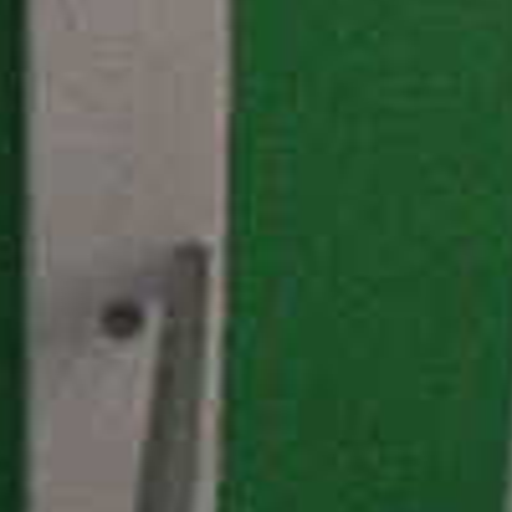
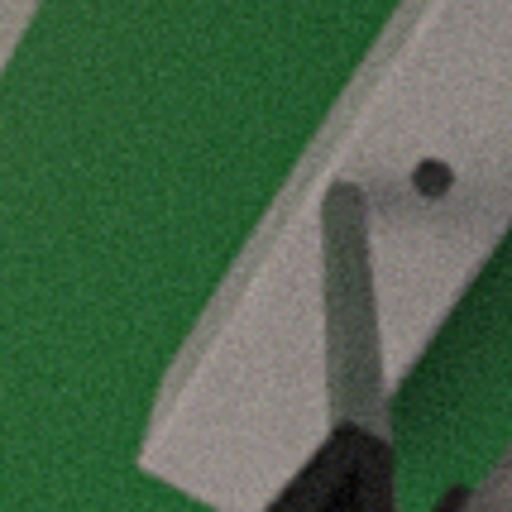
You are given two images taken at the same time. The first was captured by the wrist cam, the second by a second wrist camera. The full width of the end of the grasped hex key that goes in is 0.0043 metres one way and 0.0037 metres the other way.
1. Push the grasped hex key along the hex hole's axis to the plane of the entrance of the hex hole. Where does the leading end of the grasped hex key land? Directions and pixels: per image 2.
(342, 198)
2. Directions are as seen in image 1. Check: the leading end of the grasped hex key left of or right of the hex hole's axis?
Right
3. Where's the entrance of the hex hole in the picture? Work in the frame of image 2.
(432, 178)
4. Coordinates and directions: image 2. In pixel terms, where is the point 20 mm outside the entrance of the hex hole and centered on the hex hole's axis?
(438, 243)
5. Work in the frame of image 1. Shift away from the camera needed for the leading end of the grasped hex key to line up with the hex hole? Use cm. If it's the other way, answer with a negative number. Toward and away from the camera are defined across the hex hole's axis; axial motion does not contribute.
0.65
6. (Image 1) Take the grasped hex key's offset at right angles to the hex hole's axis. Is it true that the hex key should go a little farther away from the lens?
Yes
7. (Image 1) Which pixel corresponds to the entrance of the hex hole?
(122, 321)
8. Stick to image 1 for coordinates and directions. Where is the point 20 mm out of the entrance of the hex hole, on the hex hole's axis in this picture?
(115, 402)
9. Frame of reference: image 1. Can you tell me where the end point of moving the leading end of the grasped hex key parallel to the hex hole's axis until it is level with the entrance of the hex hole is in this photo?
(191, 258)
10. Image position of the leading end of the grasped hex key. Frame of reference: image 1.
(191, 259)
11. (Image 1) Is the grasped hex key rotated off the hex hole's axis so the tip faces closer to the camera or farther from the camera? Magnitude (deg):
Closer, 1°
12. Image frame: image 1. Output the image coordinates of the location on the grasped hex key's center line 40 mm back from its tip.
(172, 440)
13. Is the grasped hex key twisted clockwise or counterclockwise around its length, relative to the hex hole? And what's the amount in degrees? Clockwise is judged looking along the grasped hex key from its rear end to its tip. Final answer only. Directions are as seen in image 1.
0°
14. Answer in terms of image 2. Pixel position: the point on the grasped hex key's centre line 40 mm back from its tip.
(353, 359)
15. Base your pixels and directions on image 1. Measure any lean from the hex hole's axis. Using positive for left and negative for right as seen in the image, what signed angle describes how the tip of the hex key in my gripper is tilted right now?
-3°
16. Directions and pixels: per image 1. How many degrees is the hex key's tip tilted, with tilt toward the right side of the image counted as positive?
3°
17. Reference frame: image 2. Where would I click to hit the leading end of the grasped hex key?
(342, 198)
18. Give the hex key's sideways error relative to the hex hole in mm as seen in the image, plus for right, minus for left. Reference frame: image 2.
-8.9 mm
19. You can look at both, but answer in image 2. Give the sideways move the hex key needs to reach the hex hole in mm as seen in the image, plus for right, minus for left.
+8.9 mm
